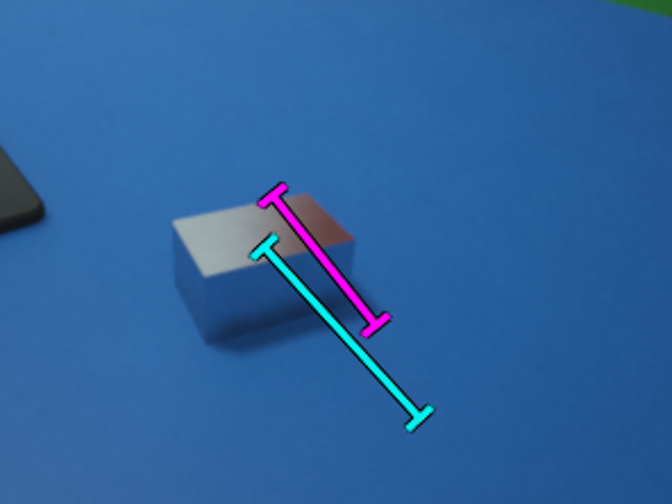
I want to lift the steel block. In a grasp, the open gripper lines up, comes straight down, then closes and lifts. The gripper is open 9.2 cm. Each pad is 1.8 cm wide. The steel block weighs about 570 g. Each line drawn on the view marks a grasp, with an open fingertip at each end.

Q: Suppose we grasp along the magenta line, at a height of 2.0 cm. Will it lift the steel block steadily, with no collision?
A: Yes.
